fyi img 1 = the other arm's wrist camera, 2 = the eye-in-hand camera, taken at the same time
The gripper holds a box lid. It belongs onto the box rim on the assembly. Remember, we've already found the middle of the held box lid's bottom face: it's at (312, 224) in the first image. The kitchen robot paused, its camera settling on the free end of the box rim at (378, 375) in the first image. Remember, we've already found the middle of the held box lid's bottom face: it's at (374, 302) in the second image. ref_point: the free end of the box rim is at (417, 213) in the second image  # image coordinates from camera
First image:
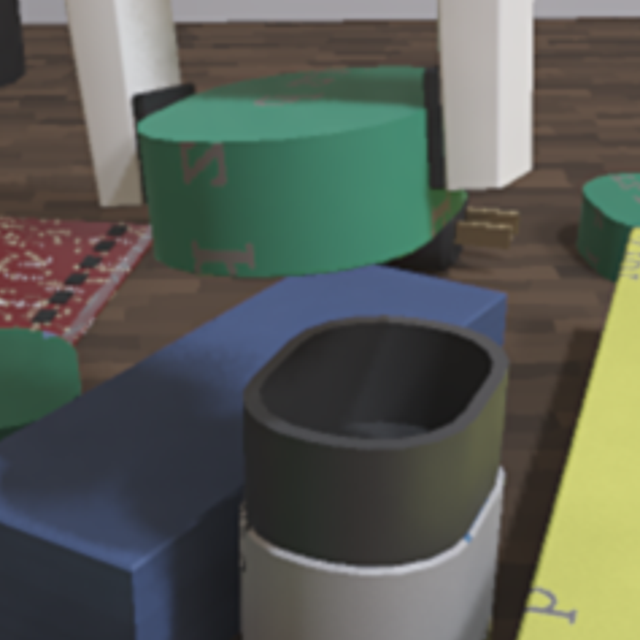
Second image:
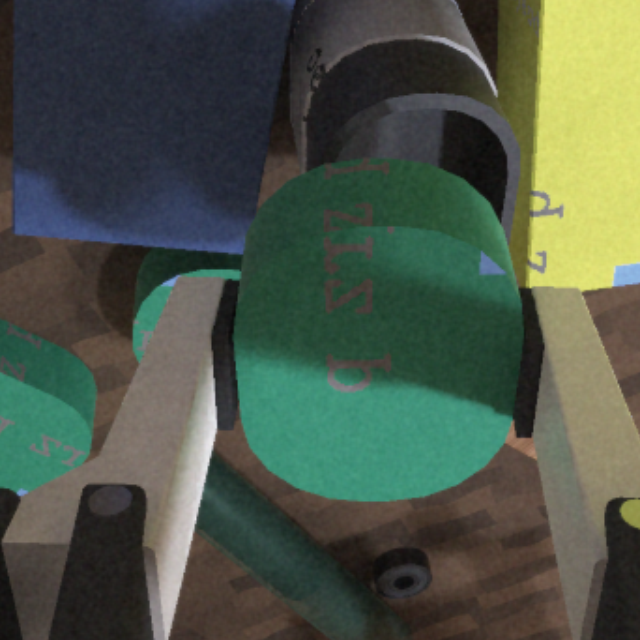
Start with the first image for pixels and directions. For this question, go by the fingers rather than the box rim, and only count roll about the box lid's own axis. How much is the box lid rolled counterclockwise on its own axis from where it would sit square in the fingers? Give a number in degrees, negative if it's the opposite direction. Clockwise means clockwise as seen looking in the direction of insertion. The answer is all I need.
1.0

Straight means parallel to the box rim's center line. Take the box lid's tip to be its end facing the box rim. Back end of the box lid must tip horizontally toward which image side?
Right

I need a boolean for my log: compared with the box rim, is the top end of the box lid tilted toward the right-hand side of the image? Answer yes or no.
no

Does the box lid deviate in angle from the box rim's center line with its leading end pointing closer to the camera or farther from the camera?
Closer

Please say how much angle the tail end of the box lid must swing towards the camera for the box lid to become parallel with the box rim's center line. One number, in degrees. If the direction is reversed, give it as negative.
4.5

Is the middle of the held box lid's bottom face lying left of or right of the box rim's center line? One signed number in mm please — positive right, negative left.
-10.6

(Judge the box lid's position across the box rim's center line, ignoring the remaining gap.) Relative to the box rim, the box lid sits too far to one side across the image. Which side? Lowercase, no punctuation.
left

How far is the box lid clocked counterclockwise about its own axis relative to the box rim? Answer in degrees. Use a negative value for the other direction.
1.6

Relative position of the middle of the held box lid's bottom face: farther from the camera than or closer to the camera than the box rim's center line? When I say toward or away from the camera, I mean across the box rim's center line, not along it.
Farther

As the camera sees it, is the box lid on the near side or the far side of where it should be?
the far side
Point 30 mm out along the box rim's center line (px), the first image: (385, 185)
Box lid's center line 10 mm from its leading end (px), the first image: (307, 156)
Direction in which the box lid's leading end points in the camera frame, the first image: [0.10, 0.89, 0.44]
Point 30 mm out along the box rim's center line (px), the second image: (450, 323)
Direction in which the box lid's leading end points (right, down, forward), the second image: [-0.03, -0.58, 0.81]
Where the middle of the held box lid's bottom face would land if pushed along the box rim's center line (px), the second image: (356, 219)
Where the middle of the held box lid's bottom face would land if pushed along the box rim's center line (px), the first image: (311, 366)

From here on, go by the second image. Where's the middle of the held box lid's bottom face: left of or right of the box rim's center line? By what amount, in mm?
10.8 mm left

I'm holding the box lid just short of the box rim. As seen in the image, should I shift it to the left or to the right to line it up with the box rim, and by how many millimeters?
To the right, 10.8 mm
